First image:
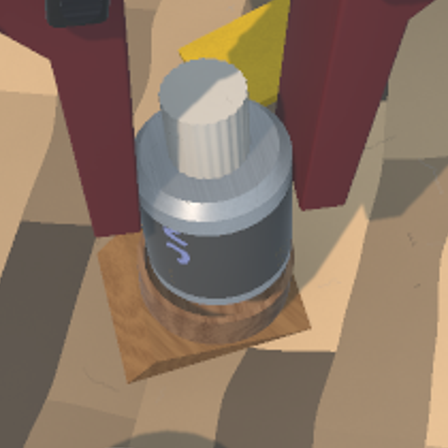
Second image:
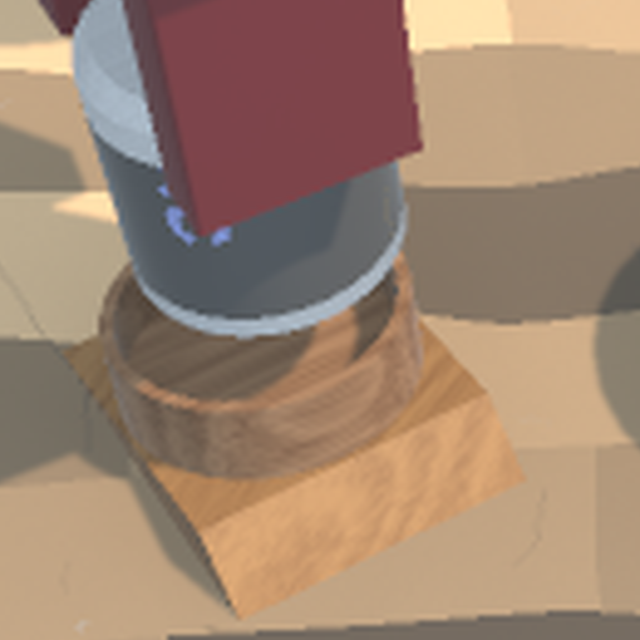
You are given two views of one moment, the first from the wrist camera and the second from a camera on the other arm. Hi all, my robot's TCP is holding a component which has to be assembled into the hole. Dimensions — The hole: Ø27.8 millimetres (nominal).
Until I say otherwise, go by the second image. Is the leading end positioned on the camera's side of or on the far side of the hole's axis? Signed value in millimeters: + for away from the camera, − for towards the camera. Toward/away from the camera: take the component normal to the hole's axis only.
0.9
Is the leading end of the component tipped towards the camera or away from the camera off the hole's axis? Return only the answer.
away
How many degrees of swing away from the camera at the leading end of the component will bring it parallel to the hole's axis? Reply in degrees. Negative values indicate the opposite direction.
-6
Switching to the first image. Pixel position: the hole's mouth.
(215, 253)
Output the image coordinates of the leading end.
(220, 250)
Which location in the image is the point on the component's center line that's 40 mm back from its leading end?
(203, 92)
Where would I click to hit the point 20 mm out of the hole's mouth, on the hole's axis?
(219, 190)
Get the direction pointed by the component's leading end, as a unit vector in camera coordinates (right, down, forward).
[0.09, 0.45, 0.89]
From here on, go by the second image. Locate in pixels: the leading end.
(271, 247)
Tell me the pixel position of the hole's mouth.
(254, 303)
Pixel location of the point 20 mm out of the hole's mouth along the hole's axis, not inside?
(217, 134)
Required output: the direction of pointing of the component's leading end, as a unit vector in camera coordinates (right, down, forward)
[0.13, 0.56, 0.82]
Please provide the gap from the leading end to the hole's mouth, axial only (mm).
5.5 mm
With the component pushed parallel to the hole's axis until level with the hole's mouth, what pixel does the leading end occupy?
(281, 291)
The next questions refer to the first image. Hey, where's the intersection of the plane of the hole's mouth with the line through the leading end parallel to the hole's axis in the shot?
(219, 266)
